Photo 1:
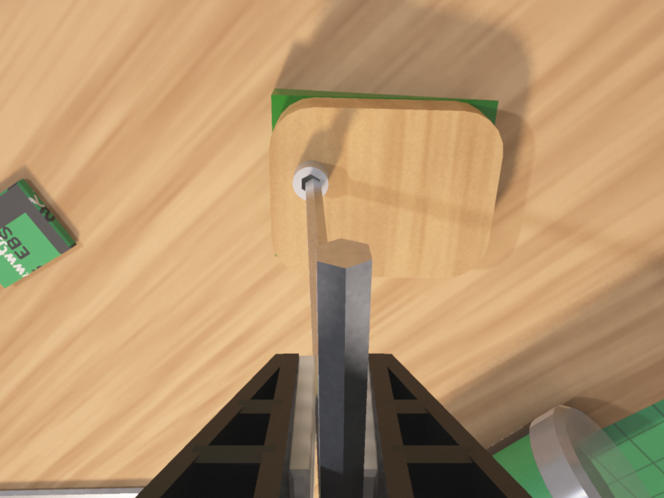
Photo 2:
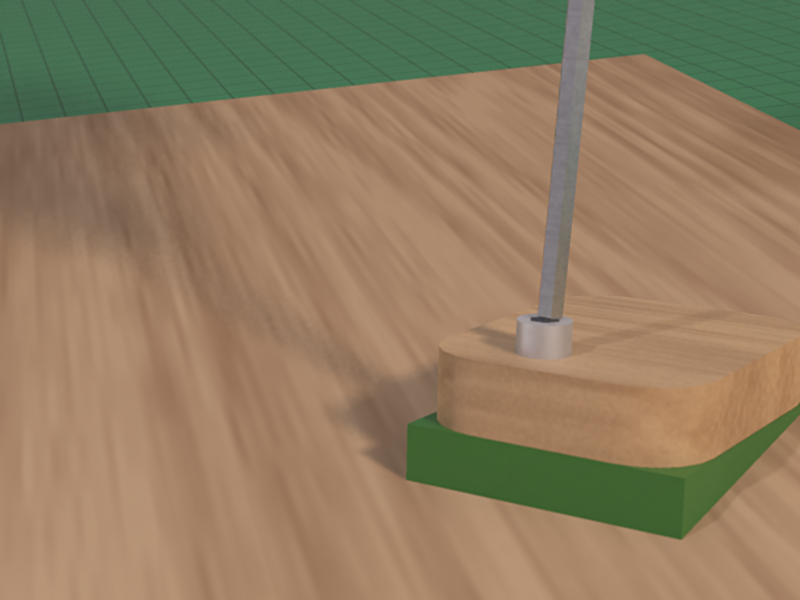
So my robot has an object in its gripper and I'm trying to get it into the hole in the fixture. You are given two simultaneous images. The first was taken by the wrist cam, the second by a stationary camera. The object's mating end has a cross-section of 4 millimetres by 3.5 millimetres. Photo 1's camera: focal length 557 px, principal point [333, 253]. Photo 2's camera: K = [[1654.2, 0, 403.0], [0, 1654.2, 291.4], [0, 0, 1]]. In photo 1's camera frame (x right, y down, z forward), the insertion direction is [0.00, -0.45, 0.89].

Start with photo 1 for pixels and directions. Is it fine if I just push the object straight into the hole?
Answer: No. Tilt the object's rear end 4° left, pivoting on its tip. Move the object 0.6 mm left. Then push it straight in.
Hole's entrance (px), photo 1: [310, 184]
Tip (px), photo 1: [313, 186]
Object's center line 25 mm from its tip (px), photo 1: [317, 237]
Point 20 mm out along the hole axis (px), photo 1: [306, 219]
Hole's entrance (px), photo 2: [544, 319]
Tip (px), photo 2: [549, 317]
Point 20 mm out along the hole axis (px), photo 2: [550, 178]
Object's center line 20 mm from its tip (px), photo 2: [563, 176]
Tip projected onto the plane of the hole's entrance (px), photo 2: [549, 319]
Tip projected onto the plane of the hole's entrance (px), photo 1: [313, 186]
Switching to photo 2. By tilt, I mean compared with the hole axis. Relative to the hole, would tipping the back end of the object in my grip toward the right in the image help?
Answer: No
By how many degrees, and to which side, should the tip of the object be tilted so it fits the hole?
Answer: 3° to the right
